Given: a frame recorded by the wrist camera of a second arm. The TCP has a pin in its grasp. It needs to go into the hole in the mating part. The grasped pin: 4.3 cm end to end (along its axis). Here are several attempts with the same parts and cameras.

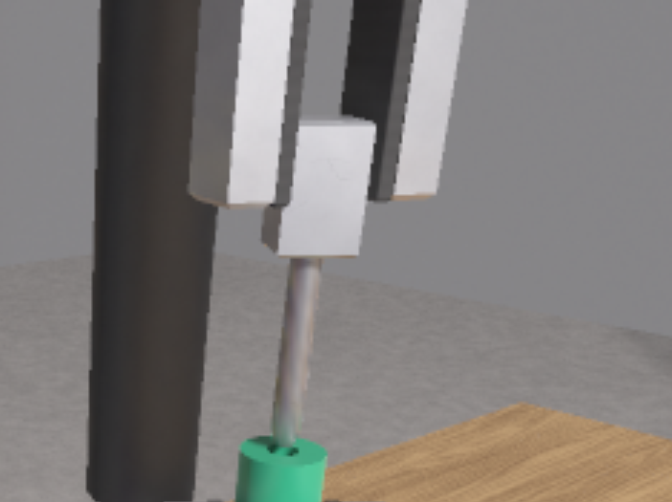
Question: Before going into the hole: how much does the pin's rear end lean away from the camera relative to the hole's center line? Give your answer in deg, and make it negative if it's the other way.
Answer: 0

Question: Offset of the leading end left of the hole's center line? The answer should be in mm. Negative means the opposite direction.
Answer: 0.0

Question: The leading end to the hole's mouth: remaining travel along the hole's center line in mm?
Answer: 0.8 mm

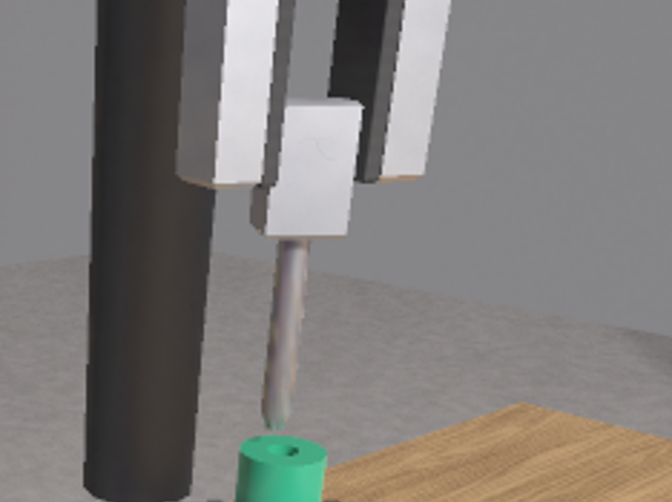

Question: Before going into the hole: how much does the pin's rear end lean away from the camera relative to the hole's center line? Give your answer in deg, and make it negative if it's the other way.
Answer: 0

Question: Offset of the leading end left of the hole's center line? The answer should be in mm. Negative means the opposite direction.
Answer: 1.5

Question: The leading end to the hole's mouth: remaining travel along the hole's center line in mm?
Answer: 3.0 mm

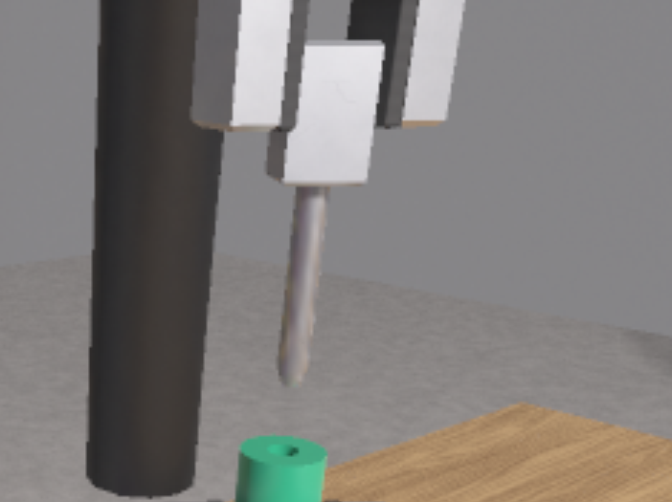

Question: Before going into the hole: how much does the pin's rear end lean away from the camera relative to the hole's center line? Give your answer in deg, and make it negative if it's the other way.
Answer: 0

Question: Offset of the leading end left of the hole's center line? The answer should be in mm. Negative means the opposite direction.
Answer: 0.0

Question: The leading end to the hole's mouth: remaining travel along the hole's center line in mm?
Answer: 9.6 mm

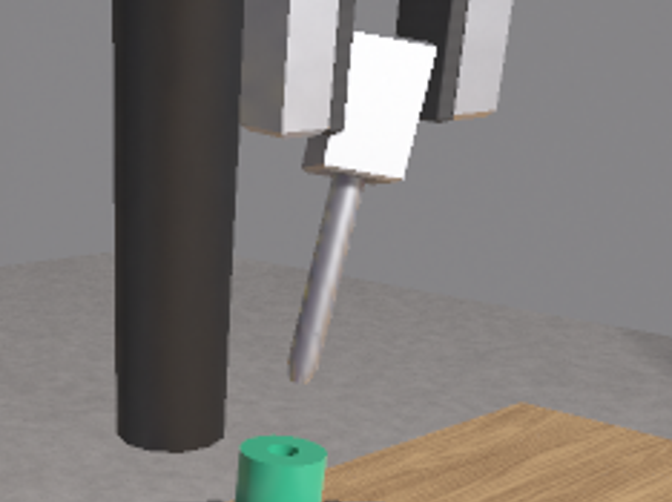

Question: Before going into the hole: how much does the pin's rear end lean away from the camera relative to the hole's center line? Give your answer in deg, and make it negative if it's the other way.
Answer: 11

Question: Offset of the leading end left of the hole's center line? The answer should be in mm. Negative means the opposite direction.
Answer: -1.0

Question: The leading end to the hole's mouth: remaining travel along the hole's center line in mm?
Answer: 10.5 mm
